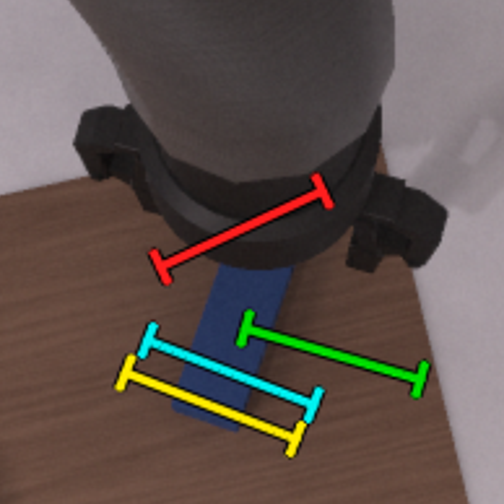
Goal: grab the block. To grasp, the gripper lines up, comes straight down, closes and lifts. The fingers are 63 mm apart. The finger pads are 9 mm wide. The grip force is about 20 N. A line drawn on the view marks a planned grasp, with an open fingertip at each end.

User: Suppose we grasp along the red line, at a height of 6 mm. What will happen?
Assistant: It slips out as the fingers close.
